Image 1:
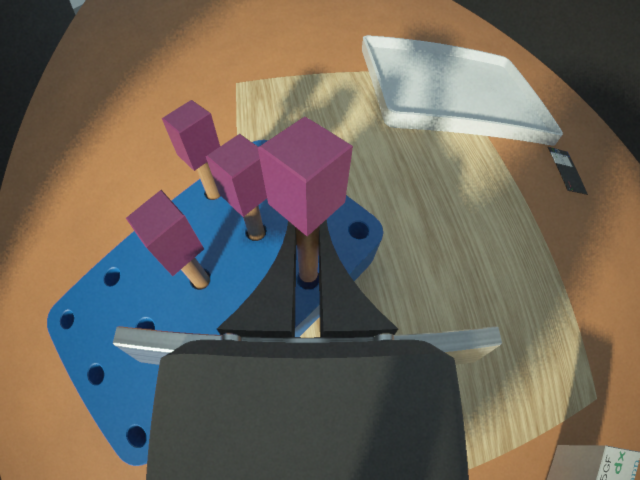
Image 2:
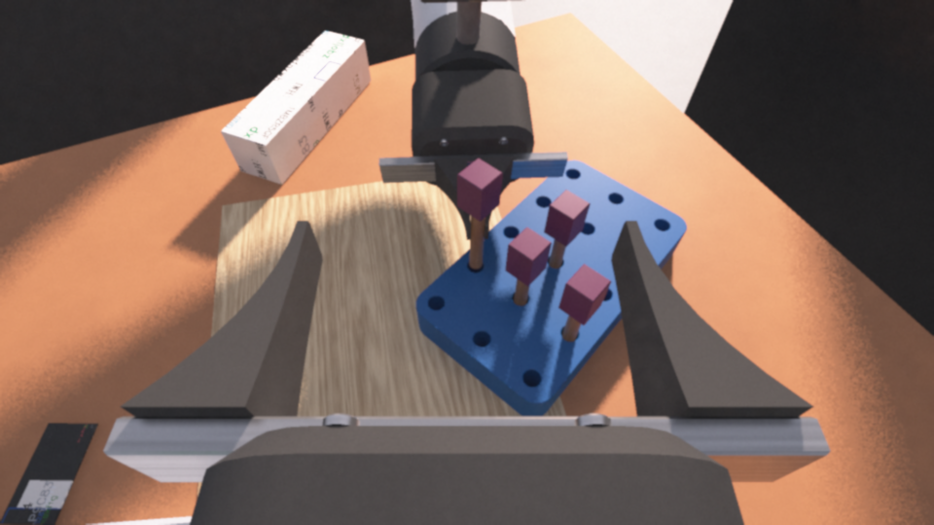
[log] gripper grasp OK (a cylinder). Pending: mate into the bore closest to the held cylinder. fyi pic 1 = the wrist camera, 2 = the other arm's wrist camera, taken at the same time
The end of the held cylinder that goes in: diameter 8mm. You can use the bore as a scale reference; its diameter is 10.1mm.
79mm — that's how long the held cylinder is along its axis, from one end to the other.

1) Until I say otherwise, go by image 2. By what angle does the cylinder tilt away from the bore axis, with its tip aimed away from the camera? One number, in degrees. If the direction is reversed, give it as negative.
0
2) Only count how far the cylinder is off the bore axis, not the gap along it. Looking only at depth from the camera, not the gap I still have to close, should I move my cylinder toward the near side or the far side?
Toward the far side.
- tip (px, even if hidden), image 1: x=308, y=274
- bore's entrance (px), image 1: x=308, y=278
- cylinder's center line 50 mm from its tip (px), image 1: x=306, y=212
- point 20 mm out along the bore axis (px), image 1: x=308, y=260
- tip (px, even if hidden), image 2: x=475, y=264
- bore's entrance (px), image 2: x=475, y=265
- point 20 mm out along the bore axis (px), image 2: x=476, y=246
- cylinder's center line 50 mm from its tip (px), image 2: x=478, y=211
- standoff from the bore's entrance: 3 mm
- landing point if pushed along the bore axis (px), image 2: x=475, y=267
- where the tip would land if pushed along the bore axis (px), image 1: x=308, y=276
